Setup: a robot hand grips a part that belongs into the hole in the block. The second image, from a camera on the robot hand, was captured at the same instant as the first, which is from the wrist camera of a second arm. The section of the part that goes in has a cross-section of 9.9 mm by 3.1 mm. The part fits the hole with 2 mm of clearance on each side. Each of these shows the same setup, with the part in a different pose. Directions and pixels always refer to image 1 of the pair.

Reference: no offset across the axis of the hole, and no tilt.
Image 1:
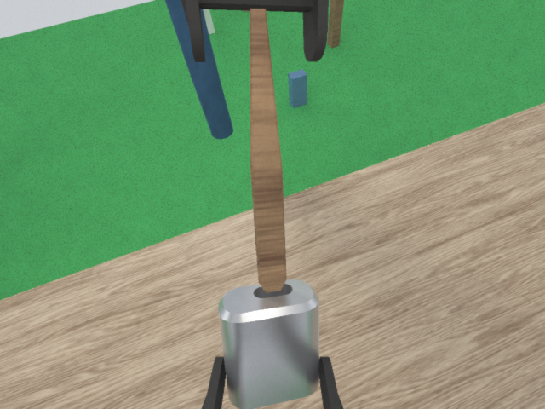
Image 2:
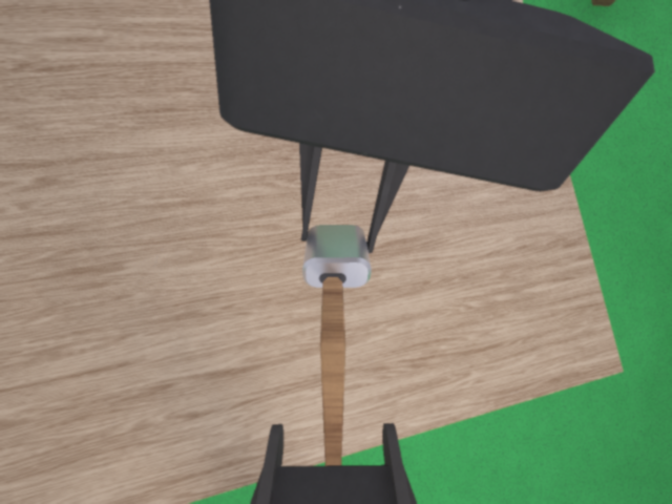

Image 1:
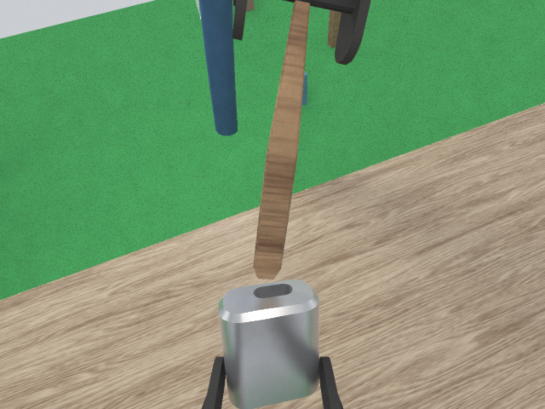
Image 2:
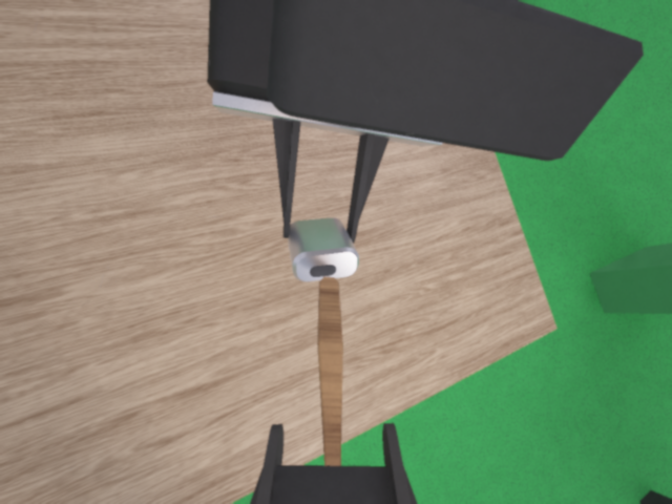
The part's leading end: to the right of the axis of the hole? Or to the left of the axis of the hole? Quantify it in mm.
2 mm left

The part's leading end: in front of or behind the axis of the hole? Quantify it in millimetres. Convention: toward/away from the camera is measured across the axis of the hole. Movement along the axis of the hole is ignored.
1 mm behind

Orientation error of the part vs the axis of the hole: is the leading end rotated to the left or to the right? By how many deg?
10° left
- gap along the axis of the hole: 4 mm

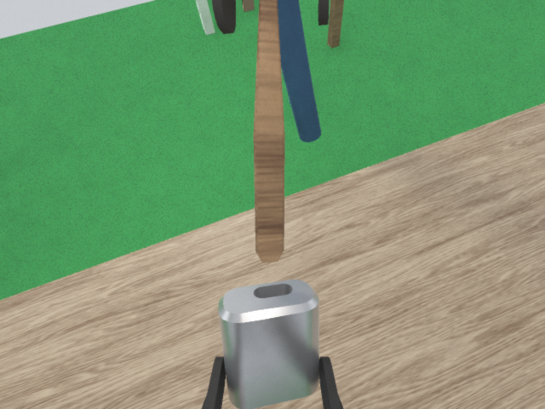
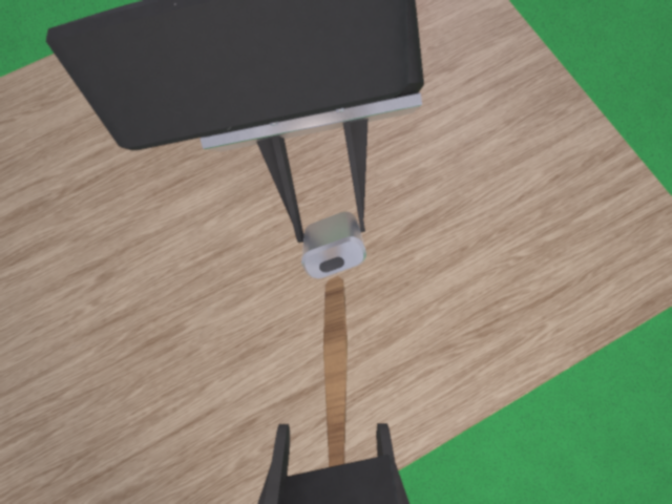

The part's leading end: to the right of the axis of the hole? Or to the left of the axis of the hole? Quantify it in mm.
1 mm left

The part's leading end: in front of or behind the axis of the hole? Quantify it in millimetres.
2 mm behind

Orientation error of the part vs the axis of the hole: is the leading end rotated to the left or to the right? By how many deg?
3° left
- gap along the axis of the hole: 10 mm

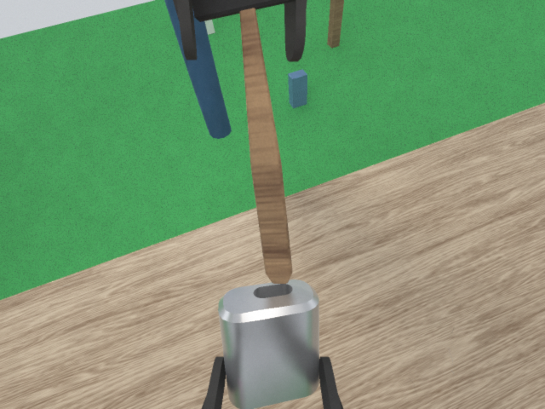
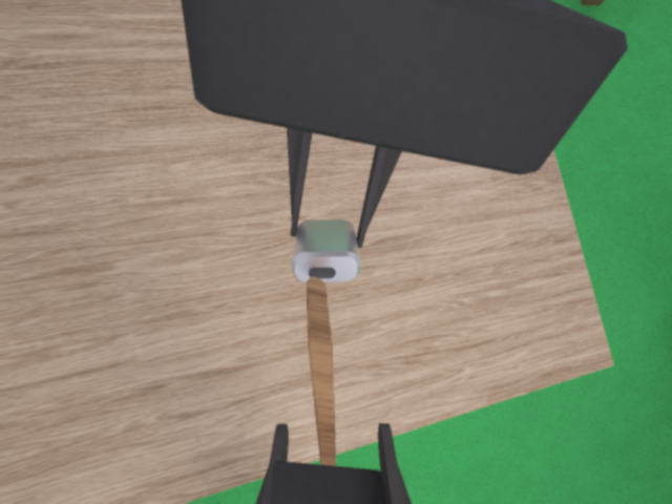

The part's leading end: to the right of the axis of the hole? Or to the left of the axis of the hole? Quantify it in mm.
3 mm right

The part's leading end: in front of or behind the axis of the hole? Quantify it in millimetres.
3 mm behind

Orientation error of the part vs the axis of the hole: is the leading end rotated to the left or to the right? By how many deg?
4° right
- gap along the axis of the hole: 1 mm

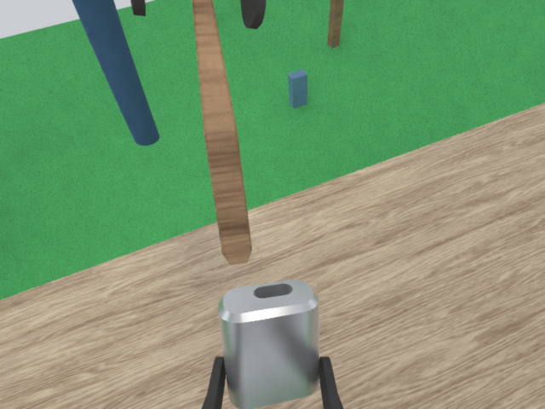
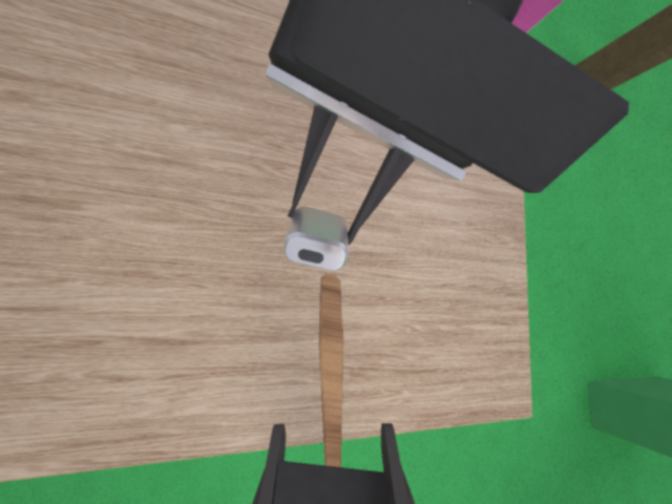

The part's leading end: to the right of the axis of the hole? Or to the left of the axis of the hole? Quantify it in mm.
11 mm left

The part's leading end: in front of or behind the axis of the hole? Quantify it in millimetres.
0 mm

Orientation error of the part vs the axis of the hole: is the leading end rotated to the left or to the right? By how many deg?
3° right
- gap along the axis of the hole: 12 mm
